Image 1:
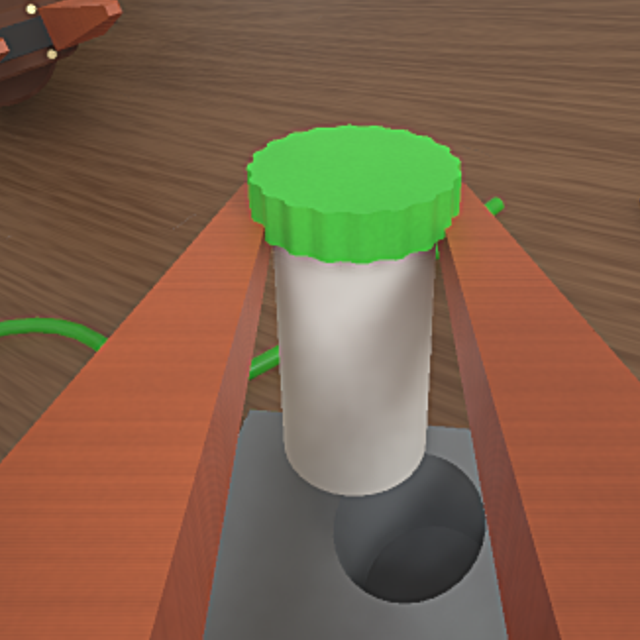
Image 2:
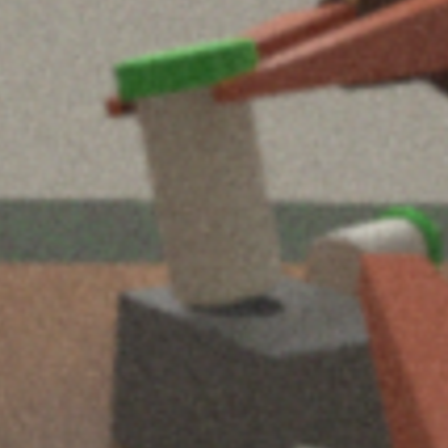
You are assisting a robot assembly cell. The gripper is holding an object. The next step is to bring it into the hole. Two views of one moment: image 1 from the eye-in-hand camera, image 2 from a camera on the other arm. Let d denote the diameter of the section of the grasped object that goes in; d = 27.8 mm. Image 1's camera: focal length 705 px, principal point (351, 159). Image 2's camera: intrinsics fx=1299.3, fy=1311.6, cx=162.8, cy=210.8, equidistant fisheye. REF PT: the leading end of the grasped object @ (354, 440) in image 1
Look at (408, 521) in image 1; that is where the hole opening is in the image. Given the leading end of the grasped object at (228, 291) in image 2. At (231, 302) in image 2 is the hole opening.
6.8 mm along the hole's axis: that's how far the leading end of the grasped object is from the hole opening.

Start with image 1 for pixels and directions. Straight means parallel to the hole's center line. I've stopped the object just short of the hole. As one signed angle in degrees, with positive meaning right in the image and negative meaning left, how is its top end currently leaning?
14°
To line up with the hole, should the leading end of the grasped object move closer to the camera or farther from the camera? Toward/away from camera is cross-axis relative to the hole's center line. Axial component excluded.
Closer
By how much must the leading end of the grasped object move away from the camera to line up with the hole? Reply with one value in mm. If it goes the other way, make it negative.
-15.5
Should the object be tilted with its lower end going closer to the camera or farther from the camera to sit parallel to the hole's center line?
Farther
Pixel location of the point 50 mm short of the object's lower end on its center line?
(354, 217)
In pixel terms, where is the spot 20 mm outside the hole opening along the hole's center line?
(386, 455)
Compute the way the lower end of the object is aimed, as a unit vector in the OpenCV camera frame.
[0.00, 0.91, 0.41]
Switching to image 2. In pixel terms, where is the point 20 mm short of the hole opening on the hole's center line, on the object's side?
(236, 227)
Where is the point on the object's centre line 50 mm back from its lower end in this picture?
(190, 91)
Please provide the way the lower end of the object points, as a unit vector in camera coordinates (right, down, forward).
[0.19, 0.97, 0.16]
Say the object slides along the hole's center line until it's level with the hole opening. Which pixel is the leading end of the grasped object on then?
(226, 318)
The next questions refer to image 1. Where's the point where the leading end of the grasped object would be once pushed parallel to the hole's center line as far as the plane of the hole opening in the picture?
(362, 461)
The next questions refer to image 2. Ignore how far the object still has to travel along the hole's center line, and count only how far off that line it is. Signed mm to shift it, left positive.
-0.8 mm
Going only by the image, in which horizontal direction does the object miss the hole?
Leftward
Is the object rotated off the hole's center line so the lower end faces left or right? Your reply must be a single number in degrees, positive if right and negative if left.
15
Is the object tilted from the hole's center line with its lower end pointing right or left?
Right
